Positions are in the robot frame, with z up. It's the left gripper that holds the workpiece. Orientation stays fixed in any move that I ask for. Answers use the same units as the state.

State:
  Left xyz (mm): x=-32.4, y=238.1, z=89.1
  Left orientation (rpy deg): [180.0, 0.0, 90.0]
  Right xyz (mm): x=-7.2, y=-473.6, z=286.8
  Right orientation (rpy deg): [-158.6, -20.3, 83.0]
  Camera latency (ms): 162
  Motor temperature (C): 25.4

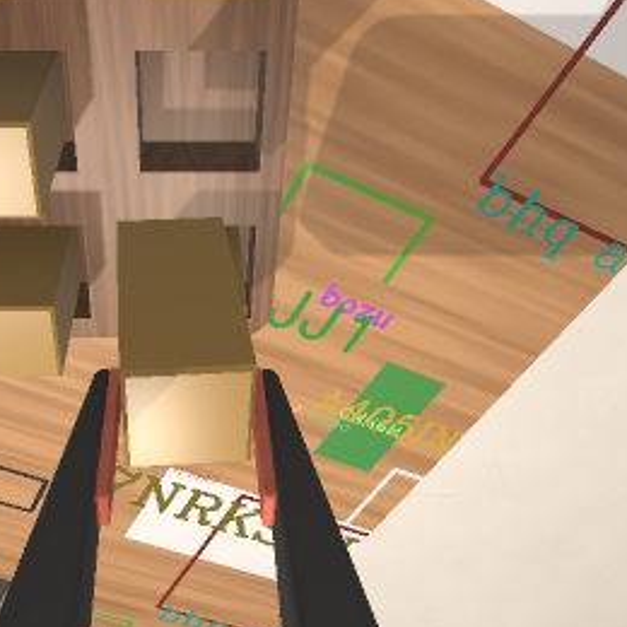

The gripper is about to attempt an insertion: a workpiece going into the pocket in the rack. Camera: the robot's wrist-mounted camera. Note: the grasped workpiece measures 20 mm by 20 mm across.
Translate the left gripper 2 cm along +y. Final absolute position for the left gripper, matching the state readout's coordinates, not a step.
x=-32.4, y=258.1, z=89.1
